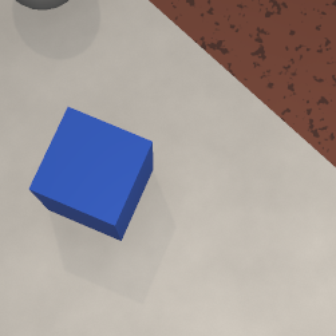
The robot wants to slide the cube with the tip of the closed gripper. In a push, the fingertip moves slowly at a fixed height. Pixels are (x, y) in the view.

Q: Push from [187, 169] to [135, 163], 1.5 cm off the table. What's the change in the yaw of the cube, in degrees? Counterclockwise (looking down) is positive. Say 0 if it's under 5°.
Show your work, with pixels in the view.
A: In the view, it goes mostly left.
The center of mass is at [96, 178]. Projected to the push's height, it's at [98, 184].
The push's line passes above the center of mass.
Pushing left, above the center of mass, turns it counterclockwise.
Answer: 24
